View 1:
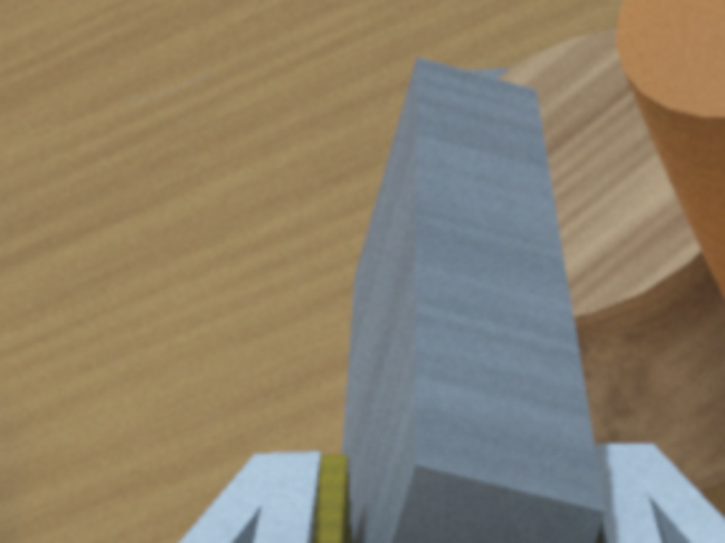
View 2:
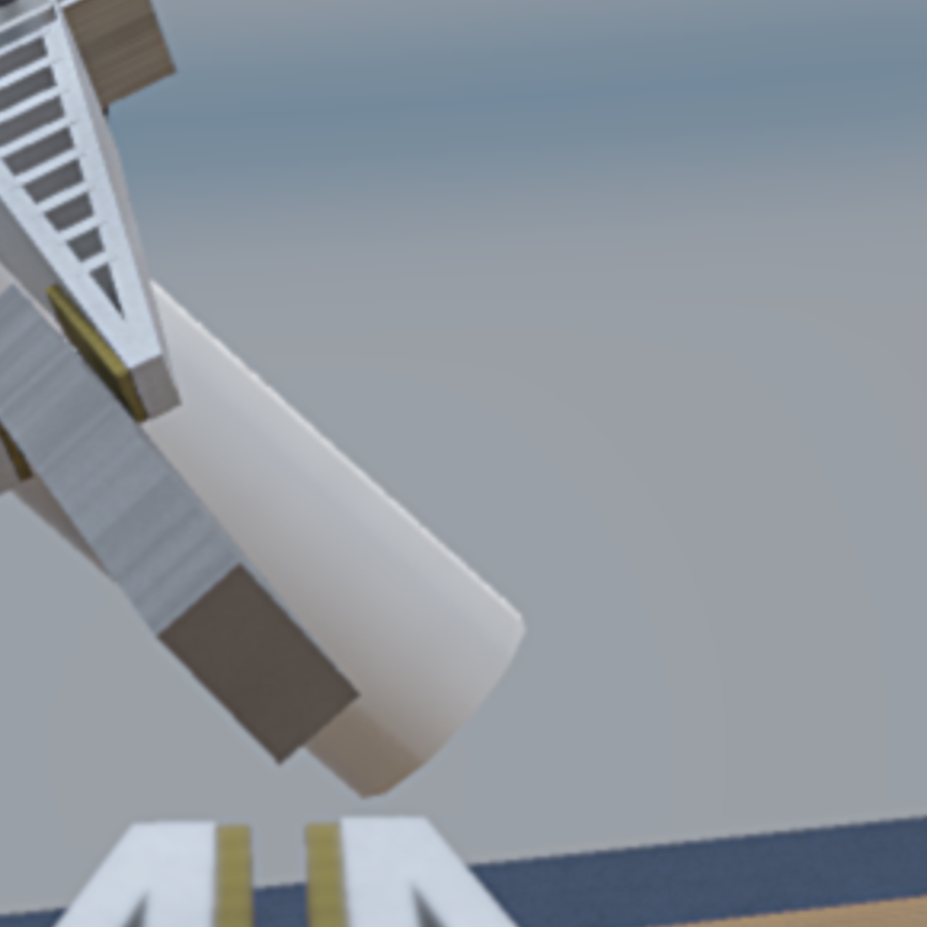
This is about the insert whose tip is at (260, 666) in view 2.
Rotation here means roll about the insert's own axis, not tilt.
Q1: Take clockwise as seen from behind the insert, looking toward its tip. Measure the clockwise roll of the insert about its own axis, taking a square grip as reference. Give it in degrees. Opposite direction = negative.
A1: 17

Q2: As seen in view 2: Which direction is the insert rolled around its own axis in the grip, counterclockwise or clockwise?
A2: counterclockwise

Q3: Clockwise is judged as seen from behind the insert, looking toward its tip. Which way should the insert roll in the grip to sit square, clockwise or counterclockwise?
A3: counterclockwise

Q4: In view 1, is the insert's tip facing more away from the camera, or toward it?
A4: away
